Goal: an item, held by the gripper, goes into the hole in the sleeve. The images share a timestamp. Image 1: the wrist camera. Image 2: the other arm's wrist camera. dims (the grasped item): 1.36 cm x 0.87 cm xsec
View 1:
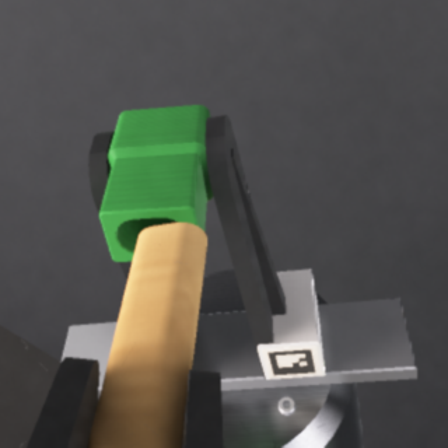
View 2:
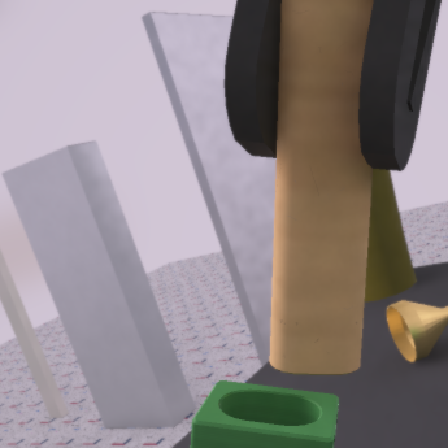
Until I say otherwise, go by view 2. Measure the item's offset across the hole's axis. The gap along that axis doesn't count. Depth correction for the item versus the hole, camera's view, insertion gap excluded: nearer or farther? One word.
nearer
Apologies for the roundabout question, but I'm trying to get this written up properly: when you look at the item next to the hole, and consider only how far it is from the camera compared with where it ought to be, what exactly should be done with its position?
Move it closer to the camera
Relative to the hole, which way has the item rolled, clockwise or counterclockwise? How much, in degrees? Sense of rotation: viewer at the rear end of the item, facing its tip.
Counterclockwise, 10 degrees
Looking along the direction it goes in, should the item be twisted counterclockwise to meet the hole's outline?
No.
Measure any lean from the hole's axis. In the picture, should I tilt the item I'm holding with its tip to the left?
Yes
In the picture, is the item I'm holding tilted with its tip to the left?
No
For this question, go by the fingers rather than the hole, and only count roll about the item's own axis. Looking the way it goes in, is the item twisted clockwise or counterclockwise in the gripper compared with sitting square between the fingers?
It's twisted counterclockwise in the gripper.
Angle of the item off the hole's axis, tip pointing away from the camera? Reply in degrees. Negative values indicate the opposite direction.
0
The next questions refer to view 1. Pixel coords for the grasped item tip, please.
(172,239)
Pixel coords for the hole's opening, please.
(151,236)
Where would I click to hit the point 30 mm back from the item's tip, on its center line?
(146,383)
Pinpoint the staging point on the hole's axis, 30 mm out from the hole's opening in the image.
(129,368)
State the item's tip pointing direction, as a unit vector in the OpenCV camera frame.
[0.11, -0.57, 0.81]
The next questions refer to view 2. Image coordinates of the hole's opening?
(270,406)
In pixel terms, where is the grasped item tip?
(315,364)
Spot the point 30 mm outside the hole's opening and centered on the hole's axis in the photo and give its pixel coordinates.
(287,201)
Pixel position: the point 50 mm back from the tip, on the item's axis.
(332,11)
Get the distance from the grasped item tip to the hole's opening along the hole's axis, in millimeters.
5.5 mm
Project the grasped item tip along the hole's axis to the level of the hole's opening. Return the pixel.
(311,398)
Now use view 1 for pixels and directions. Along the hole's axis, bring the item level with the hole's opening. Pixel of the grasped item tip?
(175,219)
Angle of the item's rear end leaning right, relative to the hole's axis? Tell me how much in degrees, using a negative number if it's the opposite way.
-2
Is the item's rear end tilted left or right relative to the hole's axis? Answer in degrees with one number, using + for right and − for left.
-2
